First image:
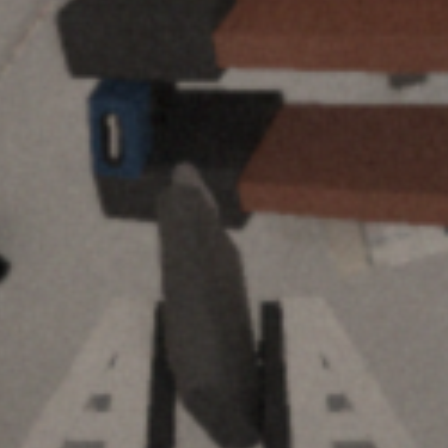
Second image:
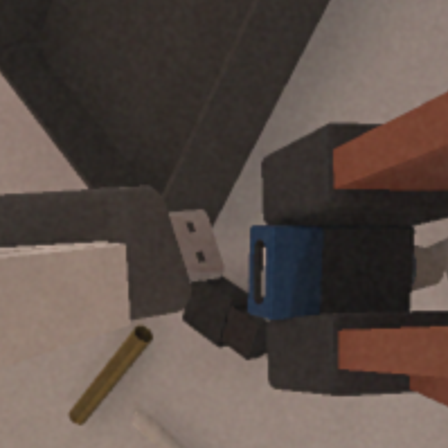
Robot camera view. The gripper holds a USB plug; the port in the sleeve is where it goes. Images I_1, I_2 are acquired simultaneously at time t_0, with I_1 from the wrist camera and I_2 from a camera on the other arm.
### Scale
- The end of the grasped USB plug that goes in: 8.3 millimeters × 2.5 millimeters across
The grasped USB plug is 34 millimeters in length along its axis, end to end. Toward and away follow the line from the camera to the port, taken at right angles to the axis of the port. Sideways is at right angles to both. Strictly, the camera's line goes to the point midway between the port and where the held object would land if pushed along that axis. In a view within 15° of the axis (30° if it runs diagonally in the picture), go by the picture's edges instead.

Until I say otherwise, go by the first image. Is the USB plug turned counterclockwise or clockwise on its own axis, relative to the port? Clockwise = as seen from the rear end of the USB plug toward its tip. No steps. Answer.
Counterclockwise
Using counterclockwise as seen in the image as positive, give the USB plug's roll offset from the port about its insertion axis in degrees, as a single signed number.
24
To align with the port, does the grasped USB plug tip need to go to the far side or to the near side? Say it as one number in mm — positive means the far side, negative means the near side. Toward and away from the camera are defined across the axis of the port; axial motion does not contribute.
+10.2
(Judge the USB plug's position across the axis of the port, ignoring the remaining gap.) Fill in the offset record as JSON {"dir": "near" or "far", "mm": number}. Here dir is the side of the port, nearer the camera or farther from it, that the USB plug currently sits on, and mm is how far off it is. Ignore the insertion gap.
{"dir": "near", "mm": 10.2}
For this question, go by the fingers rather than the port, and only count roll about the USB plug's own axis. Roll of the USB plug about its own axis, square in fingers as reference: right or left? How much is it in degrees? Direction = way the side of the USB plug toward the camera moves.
24 deg left
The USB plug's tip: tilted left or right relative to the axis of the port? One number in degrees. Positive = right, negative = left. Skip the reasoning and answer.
-16
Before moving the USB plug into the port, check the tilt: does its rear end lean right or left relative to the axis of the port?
Right
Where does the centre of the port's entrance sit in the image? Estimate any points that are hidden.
[111, 140]
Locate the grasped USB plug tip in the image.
[195, 188]
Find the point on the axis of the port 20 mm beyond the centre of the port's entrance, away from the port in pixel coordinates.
[62, 230]
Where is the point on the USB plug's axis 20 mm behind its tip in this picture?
[209, 313]
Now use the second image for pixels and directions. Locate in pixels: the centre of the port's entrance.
[259, 272]
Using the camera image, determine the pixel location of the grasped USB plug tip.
[210, 243]
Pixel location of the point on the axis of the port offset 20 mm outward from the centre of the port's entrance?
[122, 275]
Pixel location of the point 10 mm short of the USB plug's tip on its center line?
[143, 251]
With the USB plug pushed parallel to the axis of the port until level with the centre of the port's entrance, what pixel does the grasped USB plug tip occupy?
[318, 242]
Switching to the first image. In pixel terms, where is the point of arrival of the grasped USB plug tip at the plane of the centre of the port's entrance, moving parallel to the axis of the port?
[219, 121]
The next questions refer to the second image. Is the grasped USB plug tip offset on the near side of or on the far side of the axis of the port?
Near side
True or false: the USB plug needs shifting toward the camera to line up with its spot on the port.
False
